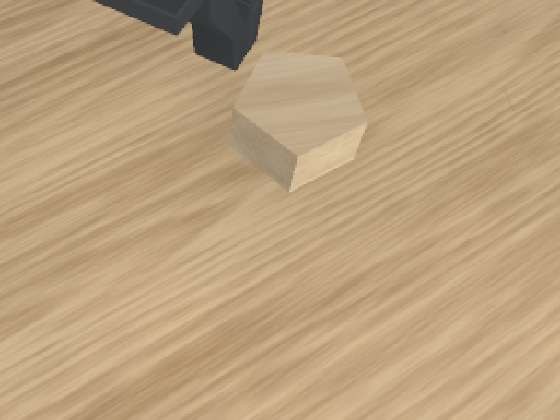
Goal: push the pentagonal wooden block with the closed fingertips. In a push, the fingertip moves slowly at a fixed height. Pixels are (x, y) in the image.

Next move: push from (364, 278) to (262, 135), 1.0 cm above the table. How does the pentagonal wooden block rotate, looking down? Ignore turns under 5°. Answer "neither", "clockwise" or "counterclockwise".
clockwise
